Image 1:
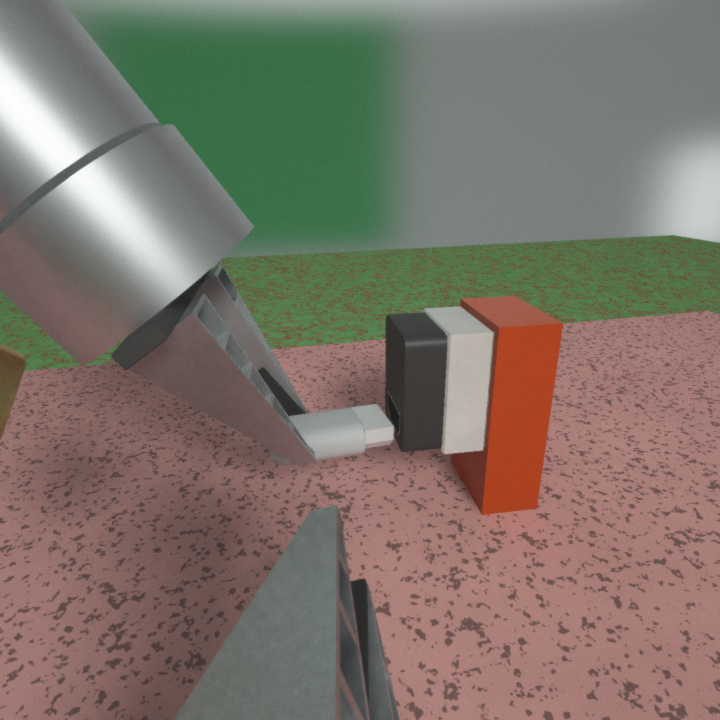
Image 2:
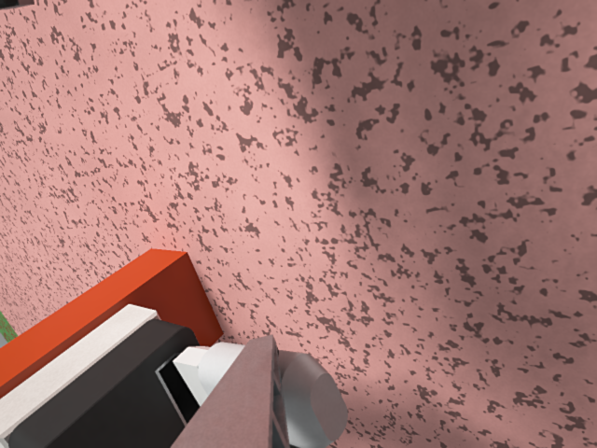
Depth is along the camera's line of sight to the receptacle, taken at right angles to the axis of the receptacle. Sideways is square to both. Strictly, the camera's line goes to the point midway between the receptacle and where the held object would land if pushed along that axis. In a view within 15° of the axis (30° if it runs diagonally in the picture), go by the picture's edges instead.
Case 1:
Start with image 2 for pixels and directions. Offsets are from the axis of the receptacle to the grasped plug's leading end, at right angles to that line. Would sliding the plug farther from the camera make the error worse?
Yes
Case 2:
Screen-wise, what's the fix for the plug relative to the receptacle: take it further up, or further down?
Take it further down on the screen.
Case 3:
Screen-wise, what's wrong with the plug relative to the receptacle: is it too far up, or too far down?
It's too far up on the screen.
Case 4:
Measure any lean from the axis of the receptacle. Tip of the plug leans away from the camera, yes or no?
Yes
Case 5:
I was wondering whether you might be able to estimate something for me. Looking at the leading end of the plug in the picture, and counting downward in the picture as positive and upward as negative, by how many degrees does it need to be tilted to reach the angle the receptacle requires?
-4°
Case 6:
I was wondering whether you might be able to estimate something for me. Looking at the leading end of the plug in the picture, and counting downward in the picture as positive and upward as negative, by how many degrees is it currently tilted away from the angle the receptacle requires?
+4°
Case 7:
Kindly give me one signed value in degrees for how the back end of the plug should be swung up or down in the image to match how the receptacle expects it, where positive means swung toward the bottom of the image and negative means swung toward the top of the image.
+4°
